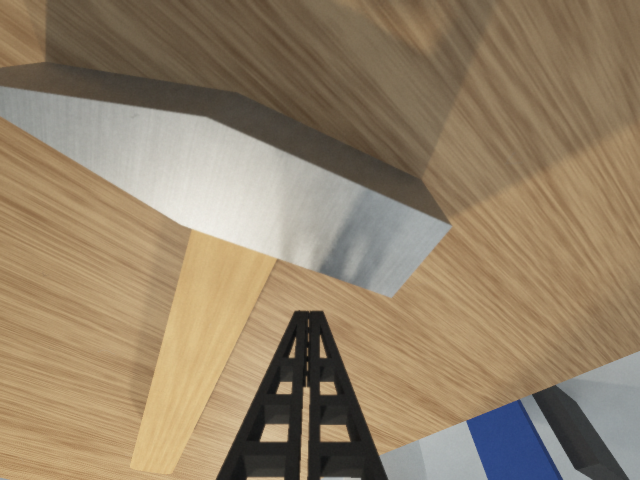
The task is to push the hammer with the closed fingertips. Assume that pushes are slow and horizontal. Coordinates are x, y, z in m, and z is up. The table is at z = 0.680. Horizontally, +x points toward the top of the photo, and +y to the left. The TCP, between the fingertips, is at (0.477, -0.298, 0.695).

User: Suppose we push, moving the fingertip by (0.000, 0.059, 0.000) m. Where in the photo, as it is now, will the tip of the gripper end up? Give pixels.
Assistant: (161, 314)

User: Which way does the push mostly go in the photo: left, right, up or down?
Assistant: left

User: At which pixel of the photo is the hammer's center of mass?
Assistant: (259, 215)

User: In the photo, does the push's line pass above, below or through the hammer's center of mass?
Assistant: Below it

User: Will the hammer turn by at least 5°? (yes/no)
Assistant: yes

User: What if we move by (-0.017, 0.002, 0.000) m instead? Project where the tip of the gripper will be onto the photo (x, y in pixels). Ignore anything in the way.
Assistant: (305, 339)

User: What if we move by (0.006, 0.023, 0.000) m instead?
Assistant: (249, 304)

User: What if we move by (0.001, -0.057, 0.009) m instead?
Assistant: (461, 330)
